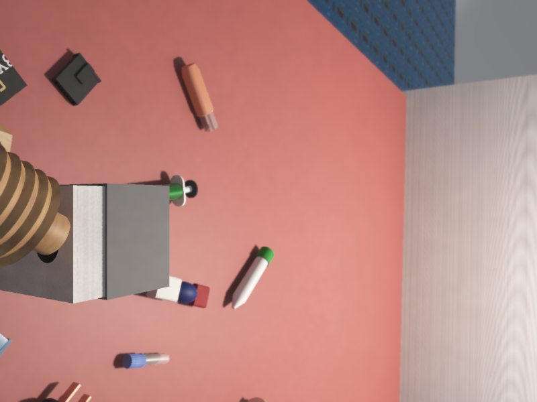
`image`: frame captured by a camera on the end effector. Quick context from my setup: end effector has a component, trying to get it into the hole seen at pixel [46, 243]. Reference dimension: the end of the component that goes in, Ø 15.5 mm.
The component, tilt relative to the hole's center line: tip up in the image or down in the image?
down

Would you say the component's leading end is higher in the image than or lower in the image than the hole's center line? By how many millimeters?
higher, 2.6 mm

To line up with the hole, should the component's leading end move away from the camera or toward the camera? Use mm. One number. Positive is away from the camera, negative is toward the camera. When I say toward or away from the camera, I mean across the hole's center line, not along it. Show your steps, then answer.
Tip at [54, 235], hole at [46, 243]
Gap along the axis ≈ 8.6 mm
Pushed straight in, it lands at [75, 234]
Its miss has a component of 29.4 px toward the camera
Scale that way ≈ 1.59 px/mm
Offset = 29.4 / 1.59 = 18.5 mm
So: 18.5
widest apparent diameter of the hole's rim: 39 px
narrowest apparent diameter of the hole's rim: 23 px
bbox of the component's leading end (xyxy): [39, 217, 70, 254]
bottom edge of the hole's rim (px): [47, 263]
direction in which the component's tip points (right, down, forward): [0.47, 0.47, 0.75]
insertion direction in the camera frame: [0.53, 0.00, 0.85]
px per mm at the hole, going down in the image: 2.5
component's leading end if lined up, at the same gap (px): [25, 245]
